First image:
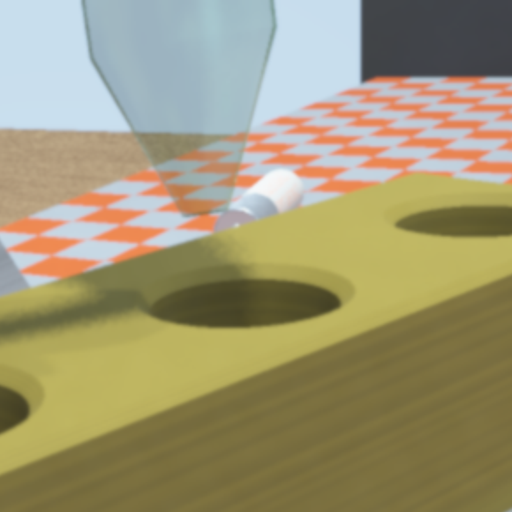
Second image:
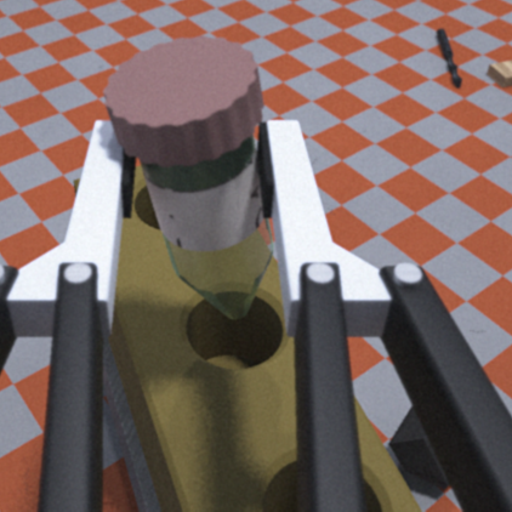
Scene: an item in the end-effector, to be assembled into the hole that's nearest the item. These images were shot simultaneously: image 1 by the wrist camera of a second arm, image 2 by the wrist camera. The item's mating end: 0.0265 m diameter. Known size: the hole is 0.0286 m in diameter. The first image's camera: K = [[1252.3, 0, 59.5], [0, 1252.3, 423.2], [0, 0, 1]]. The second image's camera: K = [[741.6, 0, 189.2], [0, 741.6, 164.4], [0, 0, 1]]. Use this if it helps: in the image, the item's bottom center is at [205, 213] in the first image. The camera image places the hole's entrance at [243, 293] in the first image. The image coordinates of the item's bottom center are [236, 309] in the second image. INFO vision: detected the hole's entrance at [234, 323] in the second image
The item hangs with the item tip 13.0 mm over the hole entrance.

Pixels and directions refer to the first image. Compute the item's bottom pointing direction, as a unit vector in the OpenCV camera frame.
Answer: [0.16, 0.97, 0.20]

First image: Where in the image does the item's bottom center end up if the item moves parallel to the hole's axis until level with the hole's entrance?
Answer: [209, 299]

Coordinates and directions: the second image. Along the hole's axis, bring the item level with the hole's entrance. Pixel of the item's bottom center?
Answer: [234, 339]

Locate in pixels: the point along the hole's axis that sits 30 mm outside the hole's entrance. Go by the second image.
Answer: [239, 252]

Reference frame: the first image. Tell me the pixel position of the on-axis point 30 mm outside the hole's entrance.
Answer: [236, 88]

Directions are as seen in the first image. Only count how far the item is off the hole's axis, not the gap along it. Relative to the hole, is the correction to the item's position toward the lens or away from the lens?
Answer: Away from the lens

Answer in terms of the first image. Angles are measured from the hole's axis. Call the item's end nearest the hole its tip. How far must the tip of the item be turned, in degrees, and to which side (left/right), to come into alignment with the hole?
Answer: 5.3 degrees, left

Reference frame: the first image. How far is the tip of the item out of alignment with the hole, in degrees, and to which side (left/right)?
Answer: 5.3 degrees, right

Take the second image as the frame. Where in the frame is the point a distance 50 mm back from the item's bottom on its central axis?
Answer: [203, 174]

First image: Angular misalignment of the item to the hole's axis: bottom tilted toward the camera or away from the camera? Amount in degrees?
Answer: toward, 9.9°

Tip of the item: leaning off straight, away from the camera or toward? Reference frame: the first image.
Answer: Toward

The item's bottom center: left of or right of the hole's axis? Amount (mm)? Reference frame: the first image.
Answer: left, 5 mm

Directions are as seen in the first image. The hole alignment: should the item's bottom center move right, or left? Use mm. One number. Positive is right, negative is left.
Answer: 5

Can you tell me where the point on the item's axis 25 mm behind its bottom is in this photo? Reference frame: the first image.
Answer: [181, 35]

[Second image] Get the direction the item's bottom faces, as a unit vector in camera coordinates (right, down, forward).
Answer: [0.19, 0.75, 0.63]
